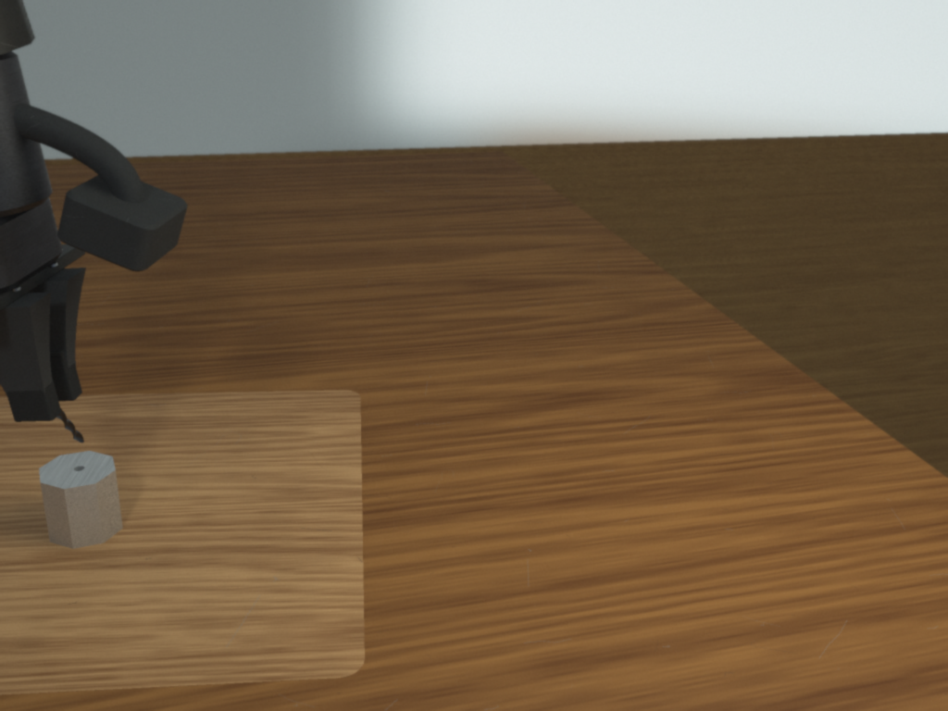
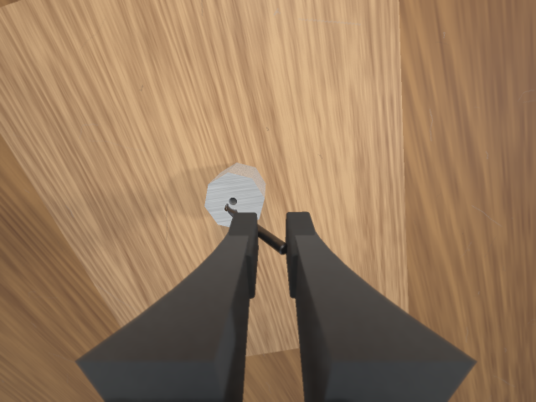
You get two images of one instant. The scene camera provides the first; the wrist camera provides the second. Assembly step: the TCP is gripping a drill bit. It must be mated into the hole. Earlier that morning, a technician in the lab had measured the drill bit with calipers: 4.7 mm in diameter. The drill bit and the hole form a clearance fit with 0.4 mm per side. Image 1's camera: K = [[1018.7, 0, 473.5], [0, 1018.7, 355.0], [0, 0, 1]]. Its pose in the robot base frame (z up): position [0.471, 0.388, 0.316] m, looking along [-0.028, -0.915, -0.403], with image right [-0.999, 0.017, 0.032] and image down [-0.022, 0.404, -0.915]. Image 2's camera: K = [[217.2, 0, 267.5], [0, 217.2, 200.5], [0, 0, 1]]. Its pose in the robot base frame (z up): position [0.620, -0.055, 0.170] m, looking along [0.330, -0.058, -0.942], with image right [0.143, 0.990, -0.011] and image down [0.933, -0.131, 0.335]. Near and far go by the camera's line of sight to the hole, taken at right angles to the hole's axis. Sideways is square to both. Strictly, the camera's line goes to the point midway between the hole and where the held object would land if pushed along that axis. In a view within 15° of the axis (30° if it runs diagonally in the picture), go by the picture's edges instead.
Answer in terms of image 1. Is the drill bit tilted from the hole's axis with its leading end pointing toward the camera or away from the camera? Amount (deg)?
31° away
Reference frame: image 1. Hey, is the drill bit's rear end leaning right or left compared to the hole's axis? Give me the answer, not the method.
Left
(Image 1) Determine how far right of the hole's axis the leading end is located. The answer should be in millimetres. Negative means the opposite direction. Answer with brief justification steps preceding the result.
Leading end at (80, 440), hole at (79, 468)
Gap along the axis ≈ 16.7 mm
Pushed straight in, it lands at (84, 468)
Its miss has a component of 5.2 px right
Scale that way ≈ 2.02 px/mm
Offset = 5.2 / 2.02 = 2.6 mm
Final answer: +2.6
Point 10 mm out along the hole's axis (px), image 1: (76, 452)
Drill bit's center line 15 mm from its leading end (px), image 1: (69, 427)
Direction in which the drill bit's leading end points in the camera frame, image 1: [0.04, 0.53, 0.85]
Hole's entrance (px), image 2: (233, 201)
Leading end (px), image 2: (226, 207)
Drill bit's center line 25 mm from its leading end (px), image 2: (247, 222)
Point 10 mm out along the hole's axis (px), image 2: (230, 206)
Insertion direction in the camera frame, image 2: [0.01, -0.34, 0.94]
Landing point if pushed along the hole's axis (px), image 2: (231, 197)
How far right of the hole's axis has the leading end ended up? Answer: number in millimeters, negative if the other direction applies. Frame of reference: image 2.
-1.9
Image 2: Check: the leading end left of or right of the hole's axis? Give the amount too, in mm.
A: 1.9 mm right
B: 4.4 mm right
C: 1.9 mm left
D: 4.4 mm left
C
